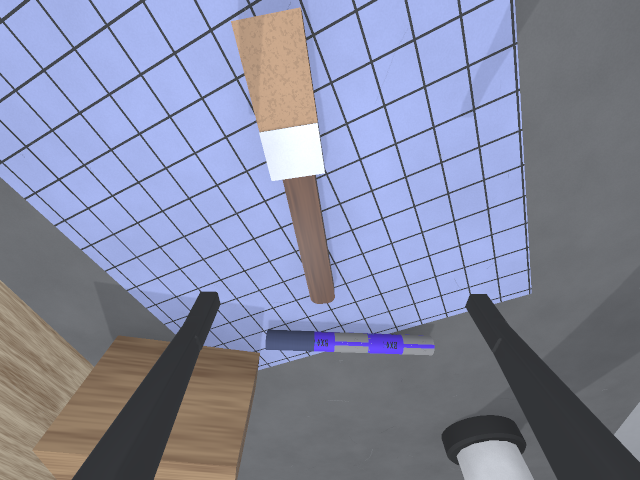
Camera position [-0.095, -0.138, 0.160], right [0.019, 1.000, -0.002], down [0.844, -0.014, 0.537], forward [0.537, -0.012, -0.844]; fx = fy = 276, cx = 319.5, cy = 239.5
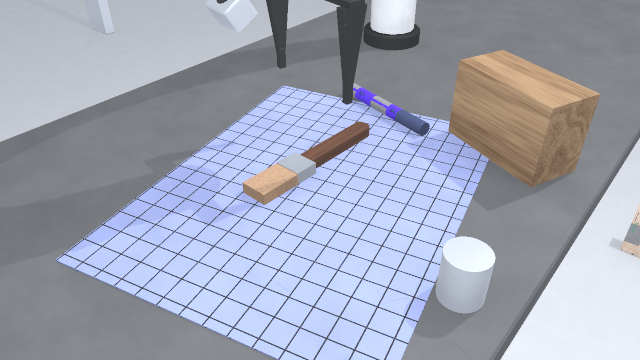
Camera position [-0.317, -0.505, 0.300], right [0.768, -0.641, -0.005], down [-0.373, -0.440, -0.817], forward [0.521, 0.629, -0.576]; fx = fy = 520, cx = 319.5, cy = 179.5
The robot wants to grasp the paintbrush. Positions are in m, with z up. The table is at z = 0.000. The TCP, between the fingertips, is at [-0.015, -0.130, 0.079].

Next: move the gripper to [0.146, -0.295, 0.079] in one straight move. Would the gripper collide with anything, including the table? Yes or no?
Yes

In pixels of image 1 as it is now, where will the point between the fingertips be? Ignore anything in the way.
[111, 463]
